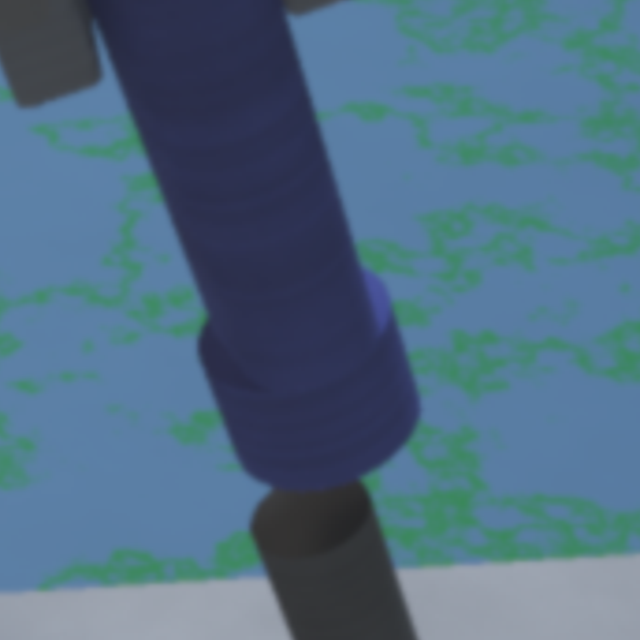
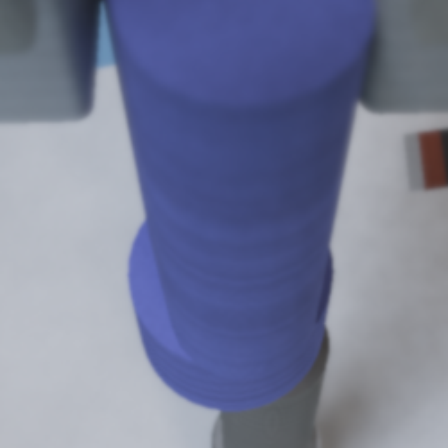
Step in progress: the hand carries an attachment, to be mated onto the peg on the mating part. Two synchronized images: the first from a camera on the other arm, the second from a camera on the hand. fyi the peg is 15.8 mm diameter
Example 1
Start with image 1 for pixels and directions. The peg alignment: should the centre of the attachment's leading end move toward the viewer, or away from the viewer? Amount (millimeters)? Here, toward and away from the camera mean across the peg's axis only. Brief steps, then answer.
Image 1: leading end at (327, 425), peg at (310, 513)
Image 2: leading end at (232, 318), peg at (273, 342)
Let g be the gap along the axis, d the offset away from image 1's camera, and s the offset to the right in image 1
s ≈ 5.6 mm
In image 1 it looks 9.3 mm out along the axis: 0.76 g + 0.65 d - 0.01 s = 9.3
In image 2 it looks 2.6 mm out along the axis: 0.34 g - 0.93 d - 0.16 s = 2.6
Solving: g = 11.8 mm, d = 0.6 mm
Answer: toward, 0.6 mm

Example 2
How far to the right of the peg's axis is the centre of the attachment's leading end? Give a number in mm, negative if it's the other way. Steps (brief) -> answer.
Leading end at (327, 425), peg at (310, 513)
Gap along the axis ≈ 11.7 mm
Pushed straight on, it lands at (351, 495)
Its miss has a component of 44.9 px to the right
Scale that way ≈ 8.02 px/mm
Offset = 44.9 / 8.02 = 5.6 mm
Answer: +5.6
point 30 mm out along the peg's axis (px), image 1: (243, 328)
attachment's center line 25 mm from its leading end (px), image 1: (272, 262)
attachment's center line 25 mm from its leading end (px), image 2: (230, 230)
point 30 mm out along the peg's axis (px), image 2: (279, 248)
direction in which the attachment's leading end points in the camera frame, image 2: [-0.01, 0.58, 0.81]
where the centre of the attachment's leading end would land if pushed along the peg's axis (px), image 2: (232, 350)
